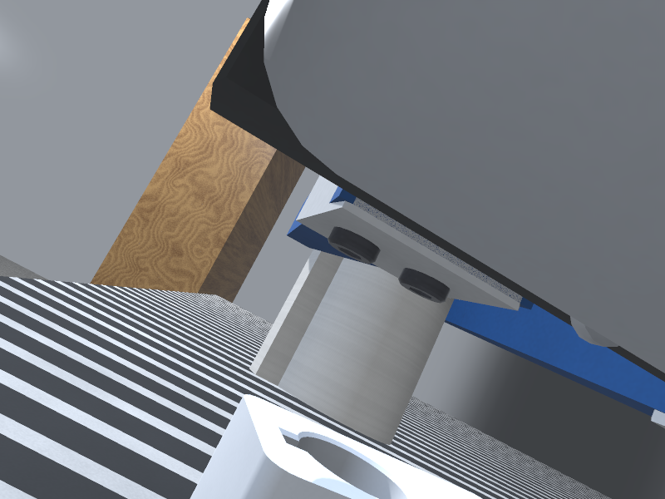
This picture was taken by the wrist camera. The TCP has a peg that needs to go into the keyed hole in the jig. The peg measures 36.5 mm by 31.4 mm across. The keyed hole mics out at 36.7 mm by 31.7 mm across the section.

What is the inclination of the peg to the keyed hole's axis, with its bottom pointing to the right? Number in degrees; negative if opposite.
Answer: 1

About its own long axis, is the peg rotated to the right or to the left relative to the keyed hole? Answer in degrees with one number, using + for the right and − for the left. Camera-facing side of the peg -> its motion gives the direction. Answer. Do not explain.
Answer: -1

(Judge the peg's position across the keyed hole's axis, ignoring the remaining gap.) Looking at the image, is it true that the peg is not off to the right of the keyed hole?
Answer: Yes

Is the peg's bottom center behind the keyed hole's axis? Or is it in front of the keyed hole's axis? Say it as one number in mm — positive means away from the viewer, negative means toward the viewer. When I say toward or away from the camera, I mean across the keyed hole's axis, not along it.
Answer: -17.0

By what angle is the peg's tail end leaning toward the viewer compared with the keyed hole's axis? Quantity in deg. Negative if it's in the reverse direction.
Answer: -6

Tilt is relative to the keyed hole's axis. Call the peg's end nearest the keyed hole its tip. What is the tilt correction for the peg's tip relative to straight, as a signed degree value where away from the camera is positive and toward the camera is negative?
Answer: +6°

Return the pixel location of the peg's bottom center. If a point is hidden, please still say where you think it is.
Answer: [329, 410]

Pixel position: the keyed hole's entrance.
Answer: [354, 465]

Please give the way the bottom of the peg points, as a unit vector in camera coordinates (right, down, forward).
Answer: [-0.45, 0.86, -0.24]

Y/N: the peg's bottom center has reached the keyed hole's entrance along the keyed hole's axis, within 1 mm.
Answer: No

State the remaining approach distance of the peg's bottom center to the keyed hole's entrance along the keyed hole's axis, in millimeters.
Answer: 11.7 mm

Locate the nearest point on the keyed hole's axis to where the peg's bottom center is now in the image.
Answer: [374, 423]

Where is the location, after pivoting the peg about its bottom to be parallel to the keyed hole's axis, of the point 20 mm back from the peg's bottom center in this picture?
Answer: [366, 333]

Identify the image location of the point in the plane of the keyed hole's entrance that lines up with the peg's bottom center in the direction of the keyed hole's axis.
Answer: [306, 458]
